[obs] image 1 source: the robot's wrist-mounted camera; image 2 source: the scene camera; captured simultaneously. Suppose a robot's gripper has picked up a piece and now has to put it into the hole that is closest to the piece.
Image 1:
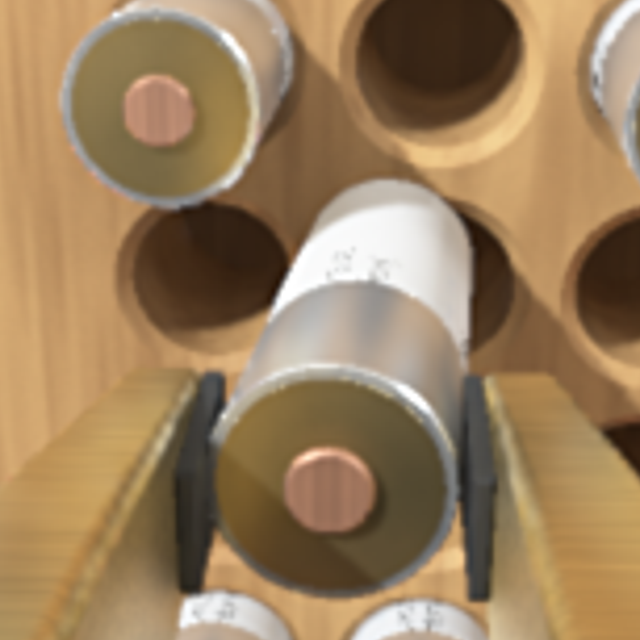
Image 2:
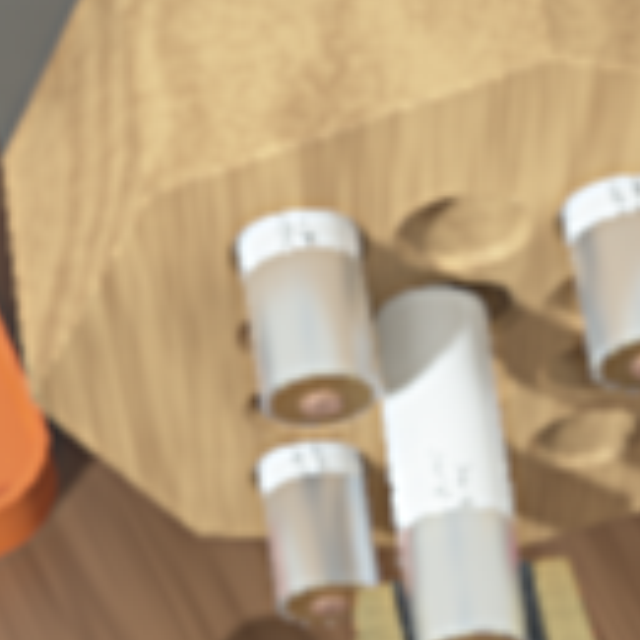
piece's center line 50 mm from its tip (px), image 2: (459, 556)
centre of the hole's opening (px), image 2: (457, 315)
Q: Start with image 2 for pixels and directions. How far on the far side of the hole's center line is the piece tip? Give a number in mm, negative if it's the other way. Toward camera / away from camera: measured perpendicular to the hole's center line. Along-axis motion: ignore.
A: -5.5
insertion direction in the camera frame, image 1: [0.05, -0.37, 0.93]
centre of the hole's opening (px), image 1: (433, 291)
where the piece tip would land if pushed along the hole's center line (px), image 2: (427, 305)
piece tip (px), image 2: (429, 317)
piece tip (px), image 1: (388, 260)
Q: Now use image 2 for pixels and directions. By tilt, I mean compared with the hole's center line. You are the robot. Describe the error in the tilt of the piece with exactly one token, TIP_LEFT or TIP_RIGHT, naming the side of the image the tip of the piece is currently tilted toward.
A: TIP_RIGHT
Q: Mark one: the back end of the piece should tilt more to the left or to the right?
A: right
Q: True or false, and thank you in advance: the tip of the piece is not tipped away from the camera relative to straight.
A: False
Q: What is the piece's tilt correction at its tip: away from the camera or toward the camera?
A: The tip needs 2.5° toward the camera.
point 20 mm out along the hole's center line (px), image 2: (473, 409)
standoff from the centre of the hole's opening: 2.6 mm
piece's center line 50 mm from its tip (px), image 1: (353, 399)
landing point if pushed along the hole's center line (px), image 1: (389, 254)
